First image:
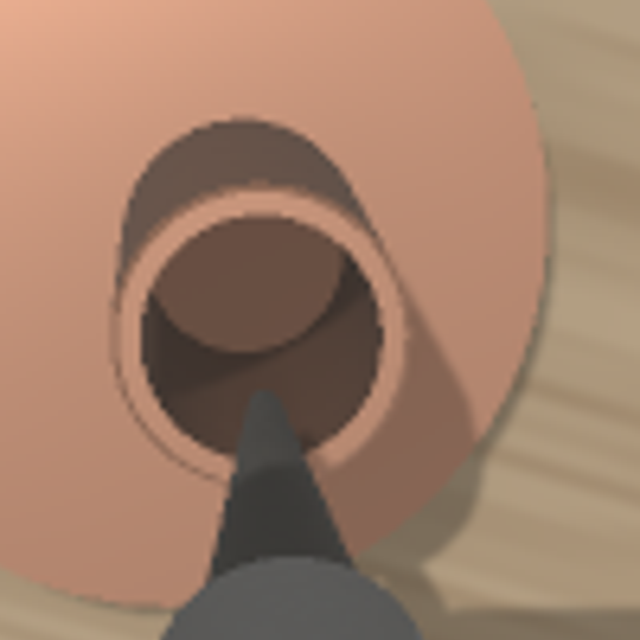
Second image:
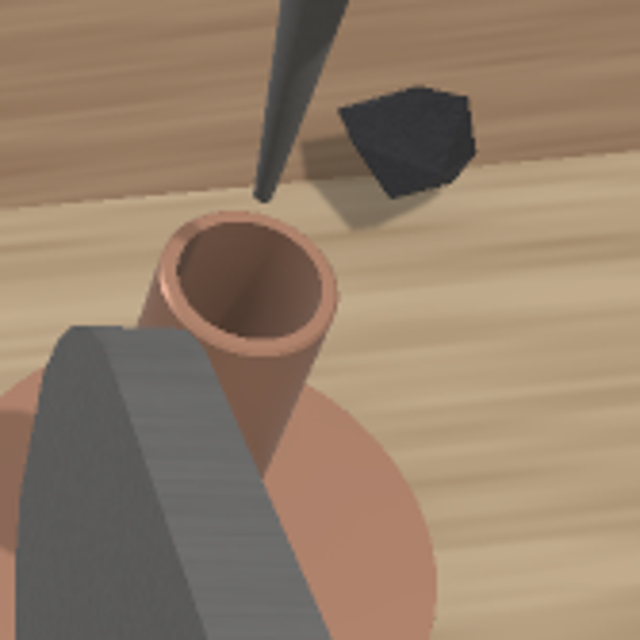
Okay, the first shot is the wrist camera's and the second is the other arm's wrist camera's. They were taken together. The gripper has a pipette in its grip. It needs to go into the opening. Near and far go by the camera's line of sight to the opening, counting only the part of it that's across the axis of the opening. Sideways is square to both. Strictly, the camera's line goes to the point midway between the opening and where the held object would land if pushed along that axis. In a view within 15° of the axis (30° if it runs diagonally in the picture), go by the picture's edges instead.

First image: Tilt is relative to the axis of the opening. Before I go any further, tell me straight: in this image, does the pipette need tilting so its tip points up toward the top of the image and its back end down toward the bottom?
No
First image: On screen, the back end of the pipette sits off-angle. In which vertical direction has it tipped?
Down
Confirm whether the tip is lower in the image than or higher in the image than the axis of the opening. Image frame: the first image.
lower
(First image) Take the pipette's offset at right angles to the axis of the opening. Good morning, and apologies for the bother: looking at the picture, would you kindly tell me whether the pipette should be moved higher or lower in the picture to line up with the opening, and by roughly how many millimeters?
Higher, by 2.2 mm
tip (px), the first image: (264, 406)
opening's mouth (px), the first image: (261, 339)
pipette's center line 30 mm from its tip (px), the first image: (280, 569)
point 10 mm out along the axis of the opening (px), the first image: (266, 364)
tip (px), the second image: (263, 195)
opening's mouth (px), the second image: (249, 279)
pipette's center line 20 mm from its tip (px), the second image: (304, 38)
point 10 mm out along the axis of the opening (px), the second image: (274, 215)
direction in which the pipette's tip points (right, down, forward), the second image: [-0.03, 0.67, 0.74]
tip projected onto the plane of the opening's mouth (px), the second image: (237, 262)
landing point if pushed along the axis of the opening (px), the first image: (259, 379)
